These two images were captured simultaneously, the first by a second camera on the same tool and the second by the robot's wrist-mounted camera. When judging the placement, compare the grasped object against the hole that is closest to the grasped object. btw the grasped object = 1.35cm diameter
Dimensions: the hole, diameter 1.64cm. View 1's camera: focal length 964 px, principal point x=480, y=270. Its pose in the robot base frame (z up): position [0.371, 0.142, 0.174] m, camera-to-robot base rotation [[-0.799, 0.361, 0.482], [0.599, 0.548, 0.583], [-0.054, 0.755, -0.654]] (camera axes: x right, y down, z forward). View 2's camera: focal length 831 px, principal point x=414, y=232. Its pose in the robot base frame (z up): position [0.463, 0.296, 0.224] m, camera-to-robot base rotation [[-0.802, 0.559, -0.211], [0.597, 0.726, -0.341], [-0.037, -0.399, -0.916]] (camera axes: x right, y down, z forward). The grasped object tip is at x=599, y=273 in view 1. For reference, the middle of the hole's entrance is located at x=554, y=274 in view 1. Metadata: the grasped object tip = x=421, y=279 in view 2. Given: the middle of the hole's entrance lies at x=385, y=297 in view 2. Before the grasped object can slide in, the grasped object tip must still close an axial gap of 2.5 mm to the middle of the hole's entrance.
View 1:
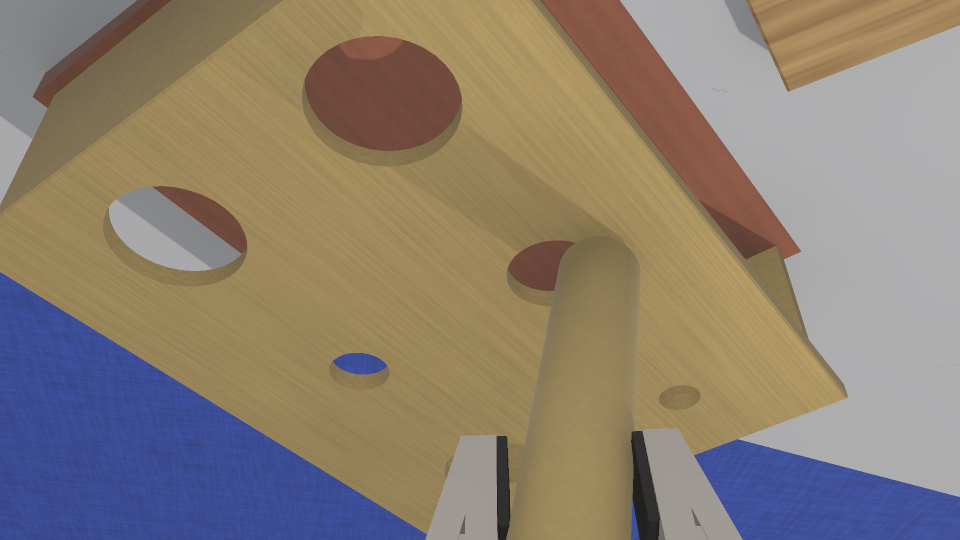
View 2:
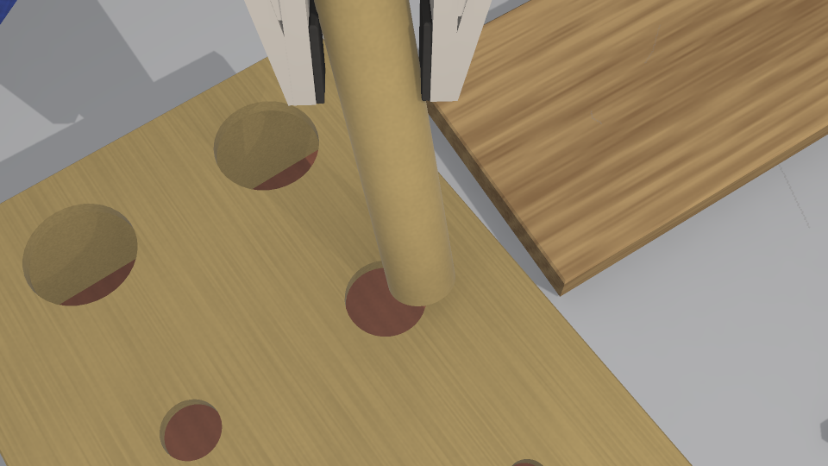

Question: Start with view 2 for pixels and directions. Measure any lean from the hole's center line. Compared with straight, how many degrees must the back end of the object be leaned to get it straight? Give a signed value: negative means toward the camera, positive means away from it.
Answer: -18°
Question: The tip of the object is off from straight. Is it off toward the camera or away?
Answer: toward
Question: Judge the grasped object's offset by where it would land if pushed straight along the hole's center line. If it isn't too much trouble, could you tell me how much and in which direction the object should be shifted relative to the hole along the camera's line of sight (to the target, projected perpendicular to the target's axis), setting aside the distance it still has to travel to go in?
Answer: 3.1 mm toward the camera
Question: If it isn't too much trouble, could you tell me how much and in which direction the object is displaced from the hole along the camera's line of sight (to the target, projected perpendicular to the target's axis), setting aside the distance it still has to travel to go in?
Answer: 3.1 mm away from the camera
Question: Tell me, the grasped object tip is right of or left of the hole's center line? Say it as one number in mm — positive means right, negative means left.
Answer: +7.1
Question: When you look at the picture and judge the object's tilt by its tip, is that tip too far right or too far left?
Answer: The tip is too far right.
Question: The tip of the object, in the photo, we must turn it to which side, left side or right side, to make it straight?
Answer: left
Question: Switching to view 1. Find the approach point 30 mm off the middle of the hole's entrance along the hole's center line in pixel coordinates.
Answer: x=566, y=421
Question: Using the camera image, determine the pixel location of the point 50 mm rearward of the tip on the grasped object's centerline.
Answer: x=576, y=469
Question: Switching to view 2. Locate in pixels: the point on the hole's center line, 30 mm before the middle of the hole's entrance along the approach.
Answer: x=384, y=231
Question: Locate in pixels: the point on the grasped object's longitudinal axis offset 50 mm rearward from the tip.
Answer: x=377, y=71
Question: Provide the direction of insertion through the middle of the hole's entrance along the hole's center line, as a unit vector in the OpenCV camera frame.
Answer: [-0.02, 0.44, 0.90]
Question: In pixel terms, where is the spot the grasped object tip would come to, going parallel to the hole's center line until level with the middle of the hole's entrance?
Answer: x=421, y=284
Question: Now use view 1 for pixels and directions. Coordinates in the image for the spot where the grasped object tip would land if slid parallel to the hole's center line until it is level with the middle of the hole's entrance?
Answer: x=598, y=262
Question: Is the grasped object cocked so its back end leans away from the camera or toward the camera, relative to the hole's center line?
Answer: toward
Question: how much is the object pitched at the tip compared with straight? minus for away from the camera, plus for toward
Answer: -19°
